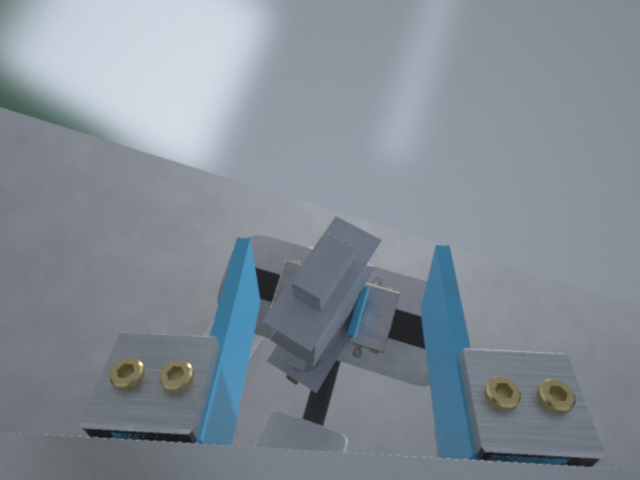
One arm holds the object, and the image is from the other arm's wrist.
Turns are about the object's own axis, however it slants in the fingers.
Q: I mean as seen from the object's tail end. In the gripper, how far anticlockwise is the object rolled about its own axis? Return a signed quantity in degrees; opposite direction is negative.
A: 14
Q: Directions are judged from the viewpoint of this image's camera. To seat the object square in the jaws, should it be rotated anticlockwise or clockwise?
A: Anticlockwise
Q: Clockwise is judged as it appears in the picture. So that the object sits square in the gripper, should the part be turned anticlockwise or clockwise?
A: Anticlockwise
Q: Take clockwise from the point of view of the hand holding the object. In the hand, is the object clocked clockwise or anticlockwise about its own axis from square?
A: Anticlockwise
